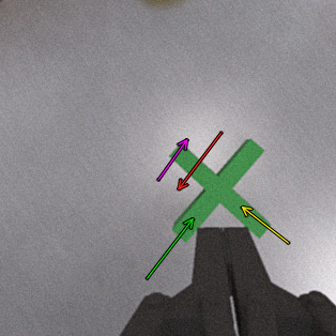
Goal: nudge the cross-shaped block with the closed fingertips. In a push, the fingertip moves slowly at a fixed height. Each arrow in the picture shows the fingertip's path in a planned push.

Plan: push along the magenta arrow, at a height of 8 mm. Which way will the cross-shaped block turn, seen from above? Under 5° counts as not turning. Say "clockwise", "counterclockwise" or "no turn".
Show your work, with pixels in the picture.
The push goes from [158, 179] to [186, 140].
In the picture, it goes mostly up.
The center of mass is at [218, 187].
The push's line passes left of the center of mass.
Pushing up, left of the center of mass, turns it clockwise.
Answer: clockwise
